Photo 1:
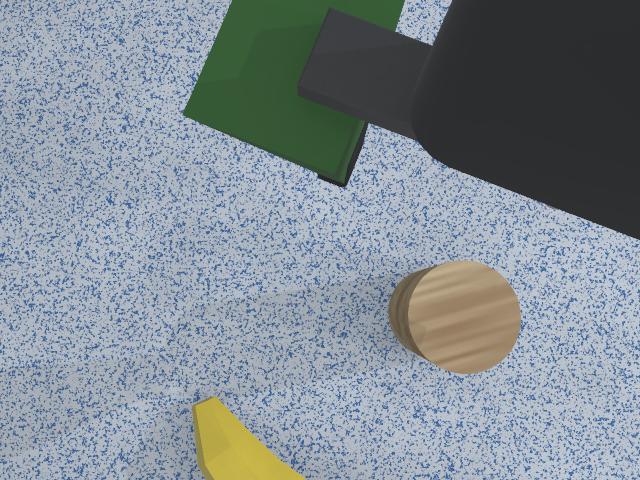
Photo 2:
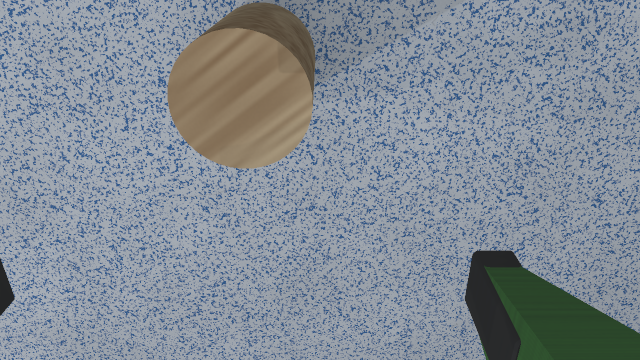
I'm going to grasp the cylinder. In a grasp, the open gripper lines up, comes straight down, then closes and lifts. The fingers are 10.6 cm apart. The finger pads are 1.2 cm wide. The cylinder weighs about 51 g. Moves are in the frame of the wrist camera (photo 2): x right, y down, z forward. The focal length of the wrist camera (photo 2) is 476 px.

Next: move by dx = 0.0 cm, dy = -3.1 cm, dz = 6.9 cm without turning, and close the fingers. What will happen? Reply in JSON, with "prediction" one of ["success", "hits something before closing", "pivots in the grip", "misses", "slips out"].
{"prediction": "slips out"}

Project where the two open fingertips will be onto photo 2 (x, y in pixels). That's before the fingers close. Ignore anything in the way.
(128, 155) and (410, 156)

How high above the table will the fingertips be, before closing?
3.1 cm
